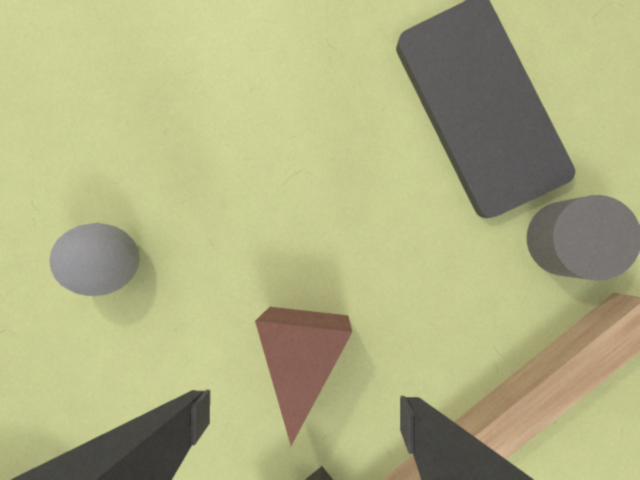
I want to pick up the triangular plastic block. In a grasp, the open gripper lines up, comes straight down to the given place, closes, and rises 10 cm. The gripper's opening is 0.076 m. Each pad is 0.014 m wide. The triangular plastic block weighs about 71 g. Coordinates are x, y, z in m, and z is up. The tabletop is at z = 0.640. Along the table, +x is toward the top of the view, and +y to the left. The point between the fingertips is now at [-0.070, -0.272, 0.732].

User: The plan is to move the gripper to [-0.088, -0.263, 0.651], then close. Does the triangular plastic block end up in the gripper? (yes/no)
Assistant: yes

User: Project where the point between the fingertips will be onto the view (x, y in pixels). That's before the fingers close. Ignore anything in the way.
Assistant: [301, 371]

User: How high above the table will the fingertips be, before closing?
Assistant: 0.011 m

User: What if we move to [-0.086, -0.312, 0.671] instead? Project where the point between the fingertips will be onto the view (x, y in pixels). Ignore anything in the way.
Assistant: [381, 383]

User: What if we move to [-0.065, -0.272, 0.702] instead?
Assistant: [309, 366]

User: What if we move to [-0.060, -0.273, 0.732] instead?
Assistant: [307, 383]
